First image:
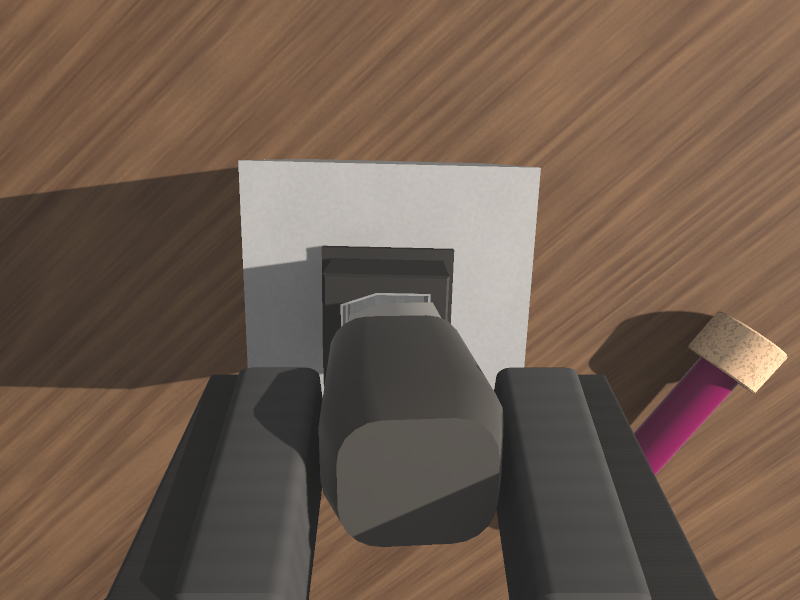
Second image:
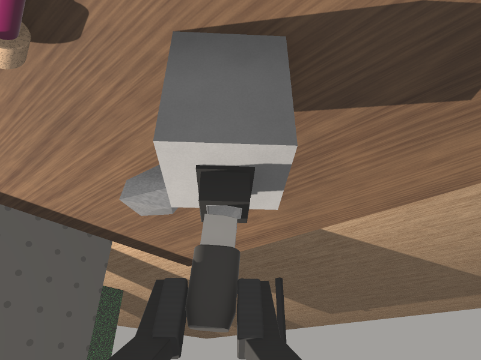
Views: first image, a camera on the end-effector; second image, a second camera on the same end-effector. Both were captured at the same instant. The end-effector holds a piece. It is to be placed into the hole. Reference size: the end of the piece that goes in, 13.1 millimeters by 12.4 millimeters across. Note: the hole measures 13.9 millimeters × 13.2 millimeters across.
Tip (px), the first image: (390, 340)
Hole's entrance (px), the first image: (384, 333)
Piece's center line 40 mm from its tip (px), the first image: (416, 473)
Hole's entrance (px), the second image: (224, 213)
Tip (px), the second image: (221, 221)
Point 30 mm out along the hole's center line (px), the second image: (221, 284)
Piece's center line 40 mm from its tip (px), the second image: (209, 323)
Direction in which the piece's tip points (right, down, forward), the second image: [0.08, -0.85, 0.52]
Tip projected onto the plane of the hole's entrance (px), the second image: (221, 213)
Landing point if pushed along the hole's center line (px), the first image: (391, 333)
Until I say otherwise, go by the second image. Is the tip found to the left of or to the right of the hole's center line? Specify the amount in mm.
Left, 1.1 mm
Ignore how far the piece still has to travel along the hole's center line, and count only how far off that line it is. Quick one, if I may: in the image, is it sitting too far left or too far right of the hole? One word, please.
left
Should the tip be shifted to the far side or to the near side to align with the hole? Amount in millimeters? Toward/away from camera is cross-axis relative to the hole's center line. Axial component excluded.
Near side, 0.1 mm
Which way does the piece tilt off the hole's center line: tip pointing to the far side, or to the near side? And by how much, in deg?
Near side, 1.2°
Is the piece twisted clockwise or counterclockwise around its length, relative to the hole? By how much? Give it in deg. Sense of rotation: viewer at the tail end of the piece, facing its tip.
Counterclockwise, 1.4°
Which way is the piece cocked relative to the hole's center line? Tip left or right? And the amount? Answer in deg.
Right, 4.2°
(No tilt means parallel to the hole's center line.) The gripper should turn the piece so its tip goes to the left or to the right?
So the tip goes to the left.
